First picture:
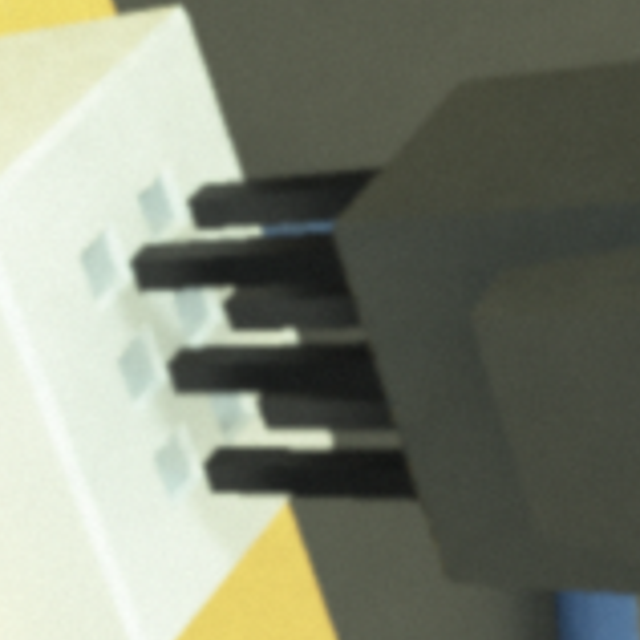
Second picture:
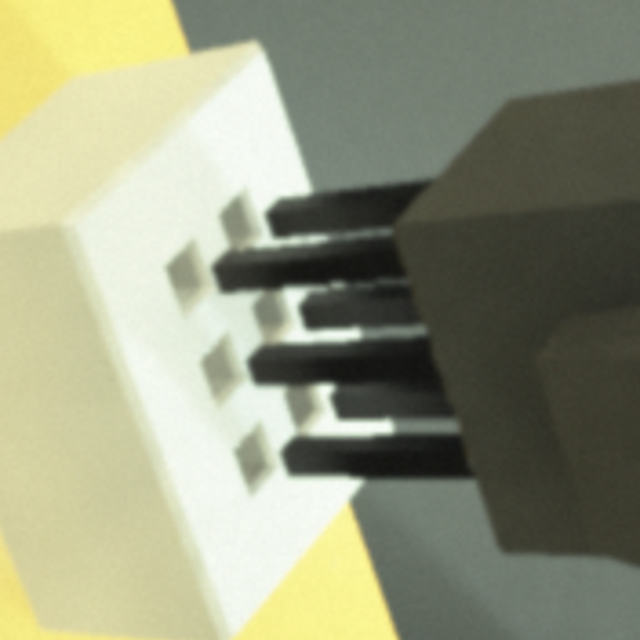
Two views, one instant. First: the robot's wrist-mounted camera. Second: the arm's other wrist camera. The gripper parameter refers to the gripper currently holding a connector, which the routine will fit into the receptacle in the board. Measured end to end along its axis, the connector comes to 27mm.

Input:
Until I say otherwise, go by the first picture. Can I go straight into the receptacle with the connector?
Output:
Yes. It's lined up and straight, so push it straight in.
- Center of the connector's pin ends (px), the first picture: x=206, y=339
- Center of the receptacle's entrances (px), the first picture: x=170, y=337
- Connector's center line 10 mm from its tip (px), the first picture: x=466, y=331
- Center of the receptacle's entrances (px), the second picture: x=248, y=342
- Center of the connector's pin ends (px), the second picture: x=282, y=338
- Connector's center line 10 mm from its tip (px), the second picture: x=515, y=325
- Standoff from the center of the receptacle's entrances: 1.6 mm
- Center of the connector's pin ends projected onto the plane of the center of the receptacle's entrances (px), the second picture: x=249, y=339
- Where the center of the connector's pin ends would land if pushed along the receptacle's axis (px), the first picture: x=169, y=340
